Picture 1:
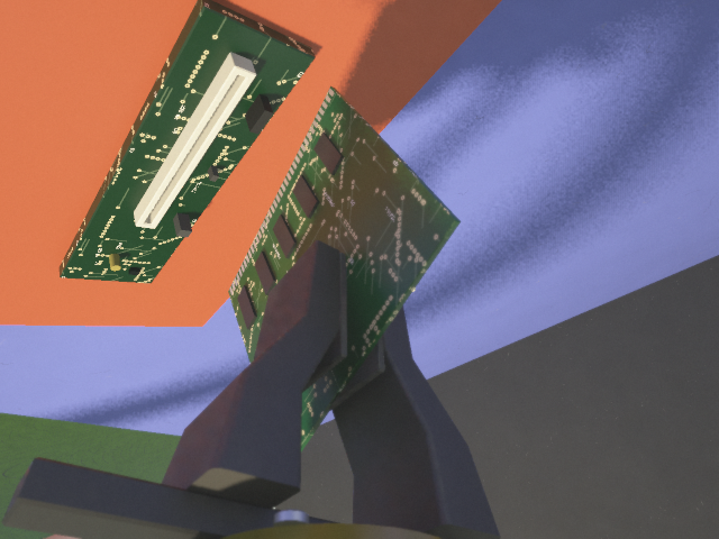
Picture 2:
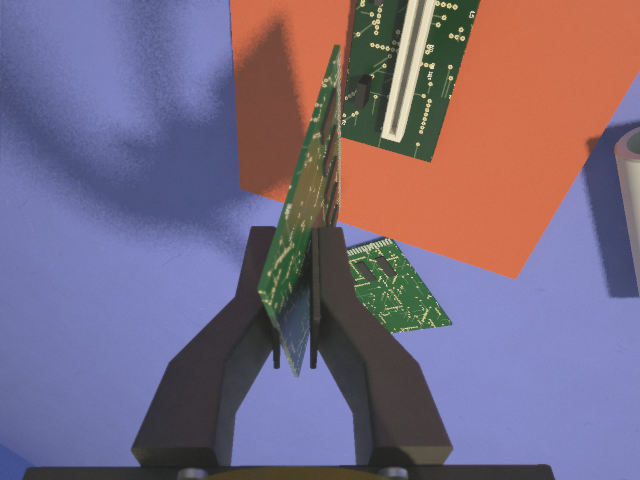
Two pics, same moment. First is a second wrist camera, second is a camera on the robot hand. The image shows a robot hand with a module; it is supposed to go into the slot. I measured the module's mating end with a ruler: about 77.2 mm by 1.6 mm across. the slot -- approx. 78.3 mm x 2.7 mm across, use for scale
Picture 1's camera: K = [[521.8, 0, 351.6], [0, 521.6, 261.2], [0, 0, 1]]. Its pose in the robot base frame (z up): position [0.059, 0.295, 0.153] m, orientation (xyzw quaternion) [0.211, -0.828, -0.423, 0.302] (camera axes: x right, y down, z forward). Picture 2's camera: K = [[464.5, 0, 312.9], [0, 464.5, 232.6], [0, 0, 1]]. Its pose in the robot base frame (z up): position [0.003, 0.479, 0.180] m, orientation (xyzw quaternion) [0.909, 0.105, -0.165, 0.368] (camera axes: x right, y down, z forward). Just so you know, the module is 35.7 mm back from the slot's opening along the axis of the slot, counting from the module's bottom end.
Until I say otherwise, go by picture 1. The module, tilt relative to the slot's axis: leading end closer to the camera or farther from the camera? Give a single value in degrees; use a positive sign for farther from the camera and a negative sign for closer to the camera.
19.3
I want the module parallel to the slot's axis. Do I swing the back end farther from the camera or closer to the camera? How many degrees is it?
19.3° farther
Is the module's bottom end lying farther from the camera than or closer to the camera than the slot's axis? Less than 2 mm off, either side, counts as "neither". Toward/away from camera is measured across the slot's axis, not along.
Closer
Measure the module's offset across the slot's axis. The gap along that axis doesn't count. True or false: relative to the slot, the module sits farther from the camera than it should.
False
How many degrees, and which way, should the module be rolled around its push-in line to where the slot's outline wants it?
1.9° clockwise.
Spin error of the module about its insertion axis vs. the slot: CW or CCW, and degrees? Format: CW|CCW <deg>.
CCW 1.9
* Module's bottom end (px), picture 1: (276, 199)
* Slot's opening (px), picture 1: (189, 159)
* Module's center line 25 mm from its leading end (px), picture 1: (299, 245)
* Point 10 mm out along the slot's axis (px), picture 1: (194, 180)
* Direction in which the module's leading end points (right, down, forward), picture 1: [-0.37, -0.60, 0.71]
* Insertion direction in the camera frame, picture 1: [-0.32, -0.83, 0.46]
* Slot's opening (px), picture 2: (412, 36)
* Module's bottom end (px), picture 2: (338, 141)
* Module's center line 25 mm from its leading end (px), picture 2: (321, 204)
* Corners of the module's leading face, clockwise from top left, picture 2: (334, 49), (340, 49), (341, 202), (337, 201)
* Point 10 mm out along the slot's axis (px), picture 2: (405, 47)
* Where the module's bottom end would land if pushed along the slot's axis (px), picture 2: (370, 95)
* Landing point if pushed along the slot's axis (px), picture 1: (250, 119)
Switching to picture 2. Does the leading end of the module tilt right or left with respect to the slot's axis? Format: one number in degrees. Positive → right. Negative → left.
-7.8
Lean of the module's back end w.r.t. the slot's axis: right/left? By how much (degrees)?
7.8° right
